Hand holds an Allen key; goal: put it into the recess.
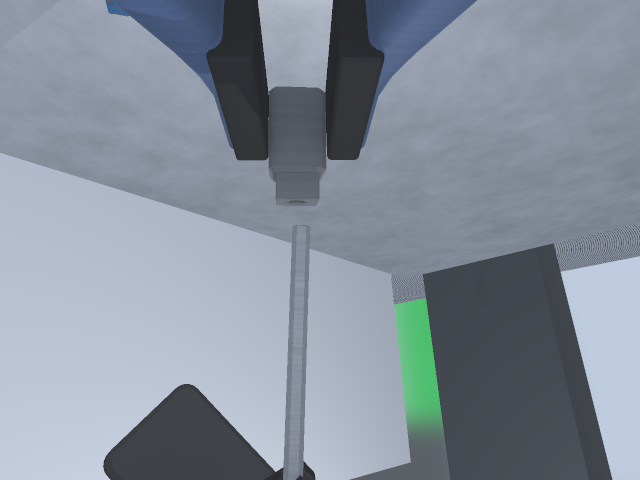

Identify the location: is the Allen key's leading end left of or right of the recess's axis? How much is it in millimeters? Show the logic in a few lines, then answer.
Tip at (301, 226), recess at (296, 202)
Gap along the axis ≈ 5.6 mm
Pushed straight in, it lands at (301, 200)
Its miss has a component of 4.3 px right
Scale that way ≈ 4.64 px/mm
Offset = 4.3 / 4.64 = 0.9 mm
Answer: right, 0.9 mm
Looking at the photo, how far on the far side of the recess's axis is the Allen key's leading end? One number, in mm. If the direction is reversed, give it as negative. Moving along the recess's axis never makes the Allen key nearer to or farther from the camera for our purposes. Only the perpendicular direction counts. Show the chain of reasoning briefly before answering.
Tip at (301, 226), recess at (296, 202)
Gap along the axis ≈ 5.6 mm
Pushed straight in, it lands at (301, 200)
Its miss has a component of 2.5 px closer to the camera
Scale that way ≈ 0.84 px/mm
Offset = 2.5 / 0.84 = 3.0 mm
Answer: -3.0
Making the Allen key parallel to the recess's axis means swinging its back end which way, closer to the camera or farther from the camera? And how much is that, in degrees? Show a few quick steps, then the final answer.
Tip at (301, 226)
30 mm back along its center line: (296, 374)
If it were straight, that would be at (301, 371)
The difference has a component of 2.9 px closer to the camera
At about 1.12 px/mm, that's 2.9 / 1.12 = 2.6 mm
Its back end leans asin(2.6 / 30) = 5° that way, so its tip points farther from the camera
Answer: farther, 5°
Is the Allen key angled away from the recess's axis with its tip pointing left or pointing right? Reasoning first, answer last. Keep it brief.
Tip at (301, 226)
30 mm back along its center line: (296, 374)
If it were straight, that would be at (301, 371)
The difference has a component of 5.4 px left
At about 4.96 px/mm, that's 5.4 / 4.96 = 1.1 mm
Its back end leans asin(1.1 / 30) = 2° that way, so its tip points right
Answer: right
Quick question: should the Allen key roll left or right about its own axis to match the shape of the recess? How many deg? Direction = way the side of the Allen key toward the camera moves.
right, 1°
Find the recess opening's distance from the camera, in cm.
9.3 cm
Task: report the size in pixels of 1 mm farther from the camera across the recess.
0.8
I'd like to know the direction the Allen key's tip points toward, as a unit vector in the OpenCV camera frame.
[0.03, -0.98, 0.18]
